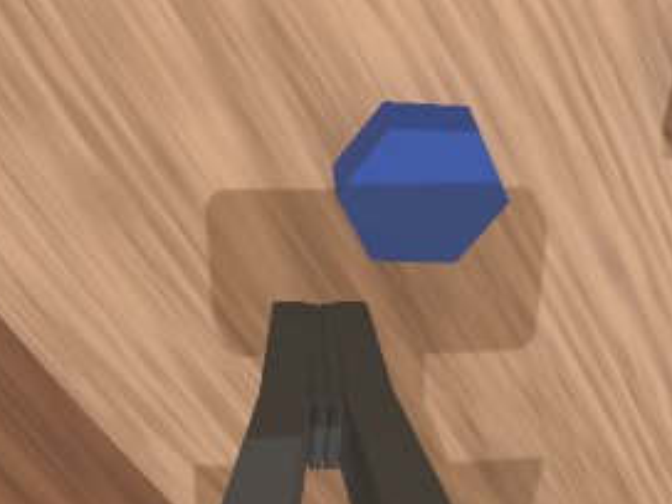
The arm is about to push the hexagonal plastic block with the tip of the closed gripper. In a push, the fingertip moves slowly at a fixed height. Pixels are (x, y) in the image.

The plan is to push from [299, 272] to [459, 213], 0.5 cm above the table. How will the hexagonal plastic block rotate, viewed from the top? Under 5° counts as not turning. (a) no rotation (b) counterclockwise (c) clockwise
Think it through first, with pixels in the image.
In the image, it goes mostly right.
The center of mass is at [420, 184]. Projected to the push's height, it's at [418, 179].
The push's line passes below the center of mass.
Pushing right, below the center of mass, turns it counterclockwise.
Answer: b
